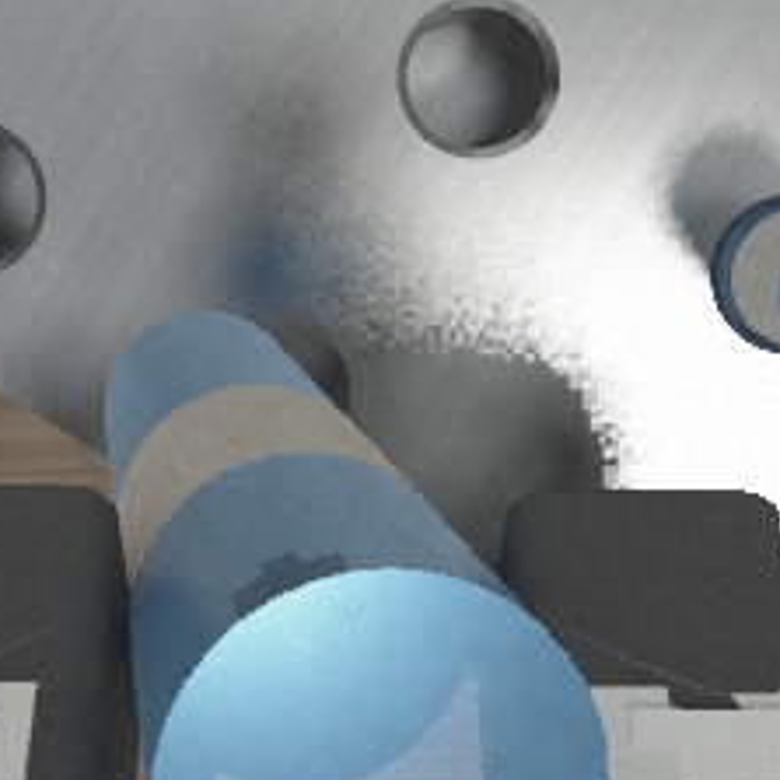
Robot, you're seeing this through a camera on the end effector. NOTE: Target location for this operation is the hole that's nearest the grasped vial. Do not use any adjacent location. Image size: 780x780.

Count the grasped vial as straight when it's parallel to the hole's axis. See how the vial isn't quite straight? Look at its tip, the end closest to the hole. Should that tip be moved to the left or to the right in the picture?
Right
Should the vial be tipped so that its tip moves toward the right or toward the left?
Its tip should move toward the right.
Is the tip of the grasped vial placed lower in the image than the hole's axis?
no
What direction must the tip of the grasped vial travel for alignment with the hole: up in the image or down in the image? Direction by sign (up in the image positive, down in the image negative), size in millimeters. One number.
-7.5
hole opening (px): [281, 392]
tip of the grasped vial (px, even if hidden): [202, 405]
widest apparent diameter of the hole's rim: 139 px
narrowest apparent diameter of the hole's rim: 136 px
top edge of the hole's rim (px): [281, 323]
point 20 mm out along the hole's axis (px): [277, 419]
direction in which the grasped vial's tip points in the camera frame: [-0.12, -0.12, 0.99]
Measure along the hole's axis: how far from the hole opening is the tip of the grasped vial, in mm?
Can't tell exactly when looking along the axis: probably 58 to 79 mm. A side view would settle it.
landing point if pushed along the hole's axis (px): [237, 323]
